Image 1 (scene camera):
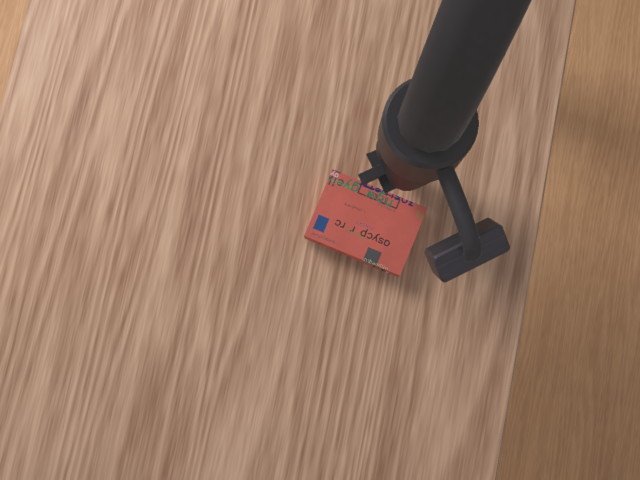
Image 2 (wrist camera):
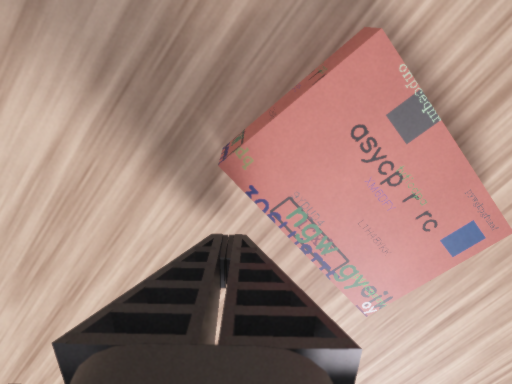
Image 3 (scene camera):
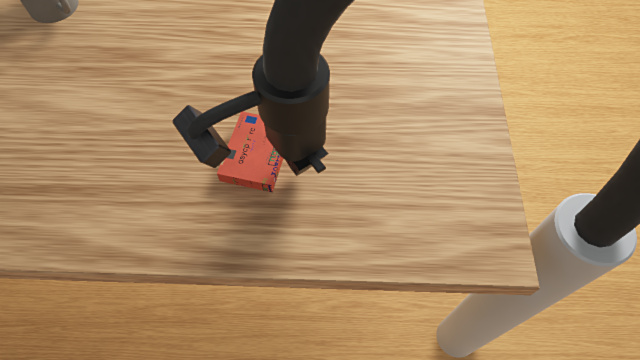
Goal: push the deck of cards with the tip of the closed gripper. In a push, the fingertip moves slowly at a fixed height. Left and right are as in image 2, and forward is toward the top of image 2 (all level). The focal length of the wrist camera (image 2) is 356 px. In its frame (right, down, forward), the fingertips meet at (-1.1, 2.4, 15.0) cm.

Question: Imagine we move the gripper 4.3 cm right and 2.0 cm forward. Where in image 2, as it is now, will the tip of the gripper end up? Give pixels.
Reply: (336, 207)

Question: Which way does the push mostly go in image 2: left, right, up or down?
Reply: right

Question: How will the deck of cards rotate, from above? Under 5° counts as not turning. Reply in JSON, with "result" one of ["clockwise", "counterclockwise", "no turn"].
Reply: {"result": "no turn"}
